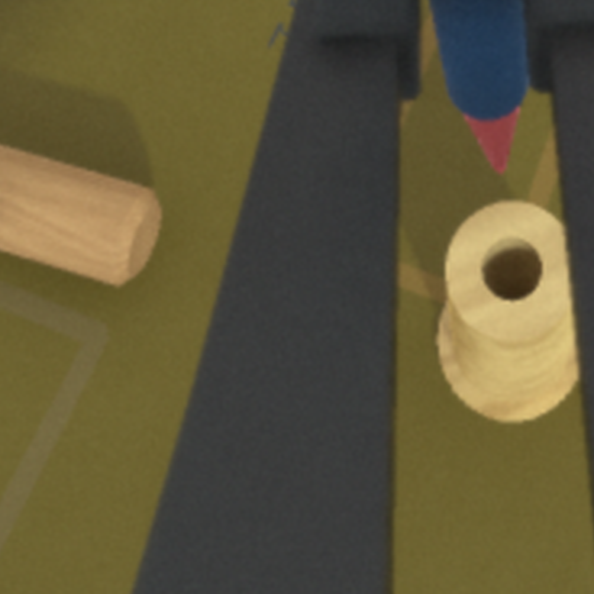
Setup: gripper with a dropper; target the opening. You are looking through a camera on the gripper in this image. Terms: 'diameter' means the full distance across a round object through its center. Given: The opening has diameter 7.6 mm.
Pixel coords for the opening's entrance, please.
(511, 268)

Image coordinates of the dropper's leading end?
(499, 166)

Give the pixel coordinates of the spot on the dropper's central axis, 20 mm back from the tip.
(491, 104)

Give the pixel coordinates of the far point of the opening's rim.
(511, 237)

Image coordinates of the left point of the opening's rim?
(481, 269)

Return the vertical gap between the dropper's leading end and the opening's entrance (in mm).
26.2

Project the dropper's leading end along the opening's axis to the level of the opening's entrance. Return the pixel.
(501, 249)

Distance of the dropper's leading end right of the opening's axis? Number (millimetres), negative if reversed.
-1.3

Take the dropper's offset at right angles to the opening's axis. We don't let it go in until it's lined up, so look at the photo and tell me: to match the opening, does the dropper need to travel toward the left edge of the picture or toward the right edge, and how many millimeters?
Toward the right edge, 1.3 mm

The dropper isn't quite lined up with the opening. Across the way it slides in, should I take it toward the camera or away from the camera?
toward

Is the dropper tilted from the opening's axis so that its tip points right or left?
right

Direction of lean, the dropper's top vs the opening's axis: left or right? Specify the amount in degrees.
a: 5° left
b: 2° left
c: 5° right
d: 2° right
b

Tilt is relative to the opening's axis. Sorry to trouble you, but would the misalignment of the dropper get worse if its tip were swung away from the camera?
Yes

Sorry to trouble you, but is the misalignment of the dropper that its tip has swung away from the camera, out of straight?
Yes
